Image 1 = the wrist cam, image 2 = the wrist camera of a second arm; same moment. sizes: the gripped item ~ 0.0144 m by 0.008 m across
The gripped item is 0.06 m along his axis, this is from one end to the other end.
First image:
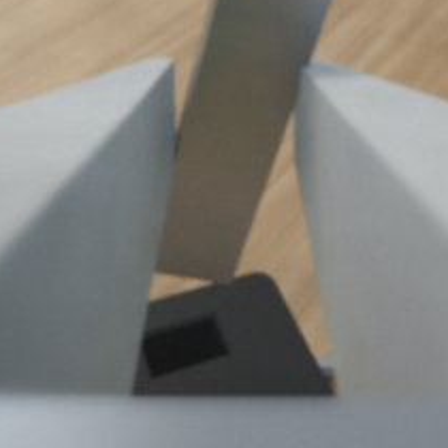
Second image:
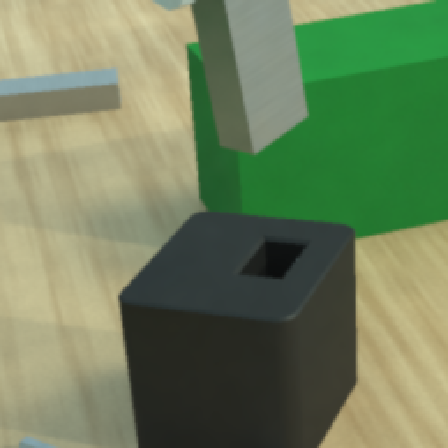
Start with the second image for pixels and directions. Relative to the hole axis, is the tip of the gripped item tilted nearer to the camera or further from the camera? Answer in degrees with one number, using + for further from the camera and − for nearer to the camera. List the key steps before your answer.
Tip at [264, 131]
20 mm back along its center line: [243, 21]
If it were straight, that would be at [257, 15]
The difference has a component of 3.5 px nearer to the camera
At about 1.84 px/mm, that's 3.5 / 1.84 = 1.9 mm
Its rear end leans asin(1.9 / 20) = 5° that way, so its tip points further from the camera
Answer: 5

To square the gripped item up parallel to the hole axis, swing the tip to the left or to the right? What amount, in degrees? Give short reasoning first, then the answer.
Tip at [264, 131]
20 mm back along its center line: [243, 21]
If it were straight, that would be at [257, 15]
The difference has a component of 14.2 px to the left
At about 6.03 px/mm, that's 14.2 / 6.03 = 2.4 mm
Its rear end leans asin(2.4 / 20) = 7° that way, so its tip points to the right
Answer: Left, 7°

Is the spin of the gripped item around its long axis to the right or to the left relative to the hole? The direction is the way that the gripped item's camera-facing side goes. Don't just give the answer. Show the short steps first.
Across its tip, its midline runs from [237, 150] to [290, 112]
Matched to the hole, that would run from [250, 151] to [277, 111]
So it's rolled about 22° to the left
Answer: Left
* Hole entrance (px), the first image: [184, 344]
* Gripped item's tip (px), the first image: [190, 259]
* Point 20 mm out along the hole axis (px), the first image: [189, 274]
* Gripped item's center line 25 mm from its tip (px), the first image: [221, 155]
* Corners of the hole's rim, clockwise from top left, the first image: [140, 336], [213, 314], [229, 351], [153, 375]
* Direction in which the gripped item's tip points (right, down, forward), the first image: [-0.22, 0.81, 0.55]
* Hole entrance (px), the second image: [272, 256]
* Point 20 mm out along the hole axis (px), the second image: [266, 153]
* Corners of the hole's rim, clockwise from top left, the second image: [264, 237], [306, 241], [280, 277], [236, 272]
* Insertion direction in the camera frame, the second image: [0.08, 0.80, 0.59]
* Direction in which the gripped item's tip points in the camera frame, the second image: [0.20, 0.73, 0.65]
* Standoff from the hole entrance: 24.1 mm
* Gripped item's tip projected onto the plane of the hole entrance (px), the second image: [271, 256]
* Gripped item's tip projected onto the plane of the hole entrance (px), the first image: [184, 344]
